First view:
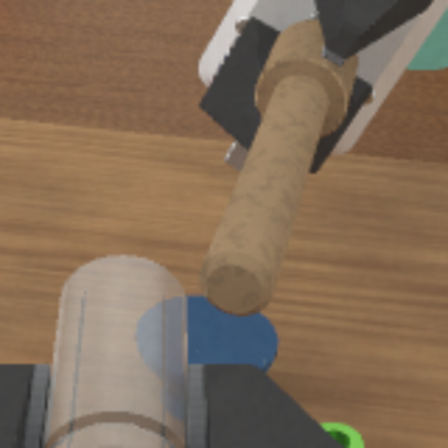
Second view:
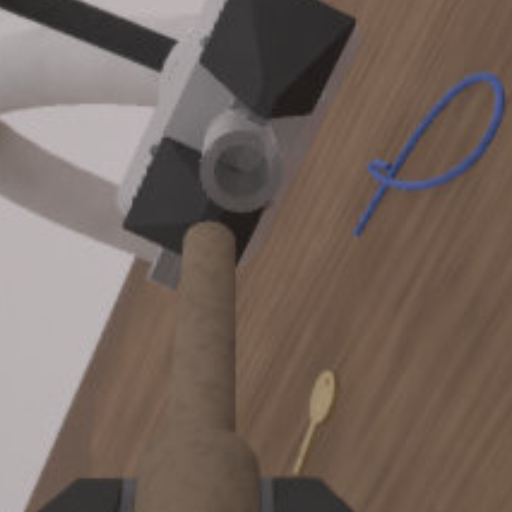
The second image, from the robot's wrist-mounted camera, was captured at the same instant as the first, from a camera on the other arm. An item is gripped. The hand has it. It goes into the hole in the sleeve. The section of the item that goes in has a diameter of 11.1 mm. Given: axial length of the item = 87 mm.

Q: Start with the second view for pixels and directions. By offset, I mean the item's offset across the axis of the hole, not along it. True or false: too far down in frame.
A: True

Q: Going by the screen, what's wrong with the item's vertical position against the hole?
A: It's low

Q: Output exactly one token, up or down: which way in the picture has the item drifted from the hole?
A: down

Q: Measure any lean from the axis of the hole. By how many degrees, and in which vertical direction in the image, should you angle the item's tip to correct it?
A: 16° down

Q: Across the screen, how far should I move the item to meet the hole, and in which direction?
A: 6.8 mm to the right
